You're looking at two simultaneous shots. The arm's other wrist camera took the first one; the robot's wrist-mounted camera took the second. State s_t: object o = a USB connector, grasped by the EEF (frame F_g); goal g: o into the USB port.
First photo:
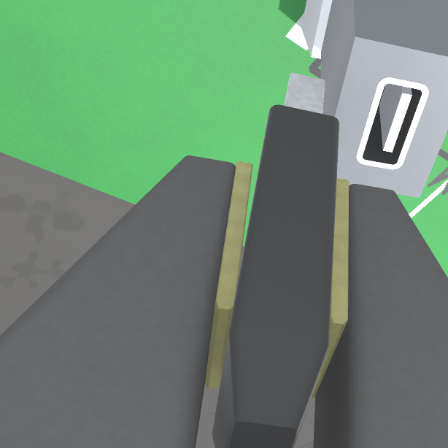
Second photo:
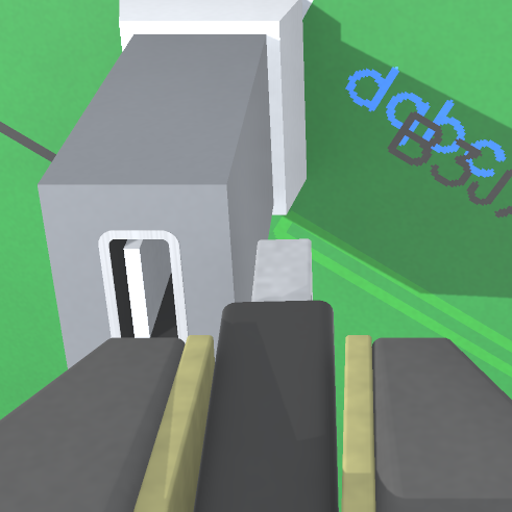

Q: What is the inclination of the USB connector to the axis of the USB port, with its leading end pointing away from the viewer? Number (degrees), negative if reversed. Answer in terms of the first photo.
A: 2
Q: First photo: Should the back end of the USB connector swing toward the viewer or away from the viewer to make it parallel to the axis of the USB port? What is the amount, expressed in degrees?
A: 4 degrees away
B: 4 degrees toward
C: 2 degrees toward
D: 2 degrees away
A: D
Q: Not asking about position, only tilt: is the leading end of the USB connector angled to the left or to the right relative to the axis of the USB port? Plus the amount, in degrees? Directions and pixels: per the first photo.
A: right, 2 degrees
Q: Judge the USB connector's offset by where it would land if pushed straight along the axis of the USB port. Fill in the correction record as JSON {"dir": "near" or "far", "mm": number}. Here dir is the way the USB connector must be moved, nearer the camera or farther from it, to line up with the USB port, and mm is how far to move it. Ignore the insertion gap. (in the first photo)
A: {"dir": "far", "mm": 2.3}
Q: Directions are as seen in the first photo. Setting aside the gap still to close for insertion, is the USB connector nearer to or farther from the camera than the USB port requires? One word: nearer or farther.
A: nearer
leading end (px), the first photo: [299, 114]
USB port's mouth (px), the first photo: [391, 126]
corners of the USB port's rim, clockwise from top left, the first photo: [385, 82], [423, 90], [396, 165], [361, 159]
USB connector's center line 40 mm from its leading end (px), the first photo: [269, 362]
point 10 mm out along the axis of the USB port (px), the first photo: [395, 173]
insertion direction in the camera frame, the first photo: [-0.03, -0.75, 0.67]
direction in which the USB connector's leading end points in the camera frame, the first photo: [0.01, -0.73, 0.69]
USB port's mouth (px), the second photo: [145, 300]
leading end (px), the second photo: [286, 295]
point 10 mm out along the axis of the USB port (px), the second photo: [118, 377]
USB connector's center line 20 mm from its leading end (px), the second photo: [278, 476]
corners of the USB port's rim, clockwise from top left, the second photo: [108, 238], [168, 238], [180, 357], [123, 357]
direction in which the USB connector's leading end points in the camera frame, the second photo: [-0.04, -0.44, 0.90]
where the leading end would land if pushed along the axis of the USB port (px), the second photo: [287, 293]
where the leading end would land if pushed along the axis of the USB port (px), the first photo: [299, 113]
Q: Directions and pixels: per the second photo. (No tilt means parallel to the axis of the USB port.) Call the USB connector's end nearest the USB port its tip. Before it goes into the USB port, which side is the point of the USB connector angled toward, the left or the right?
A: It's angled toward the left.
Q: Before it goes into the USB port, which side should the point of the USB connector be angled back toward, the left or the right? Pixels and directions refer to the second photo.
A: It should be angled back toward the right.
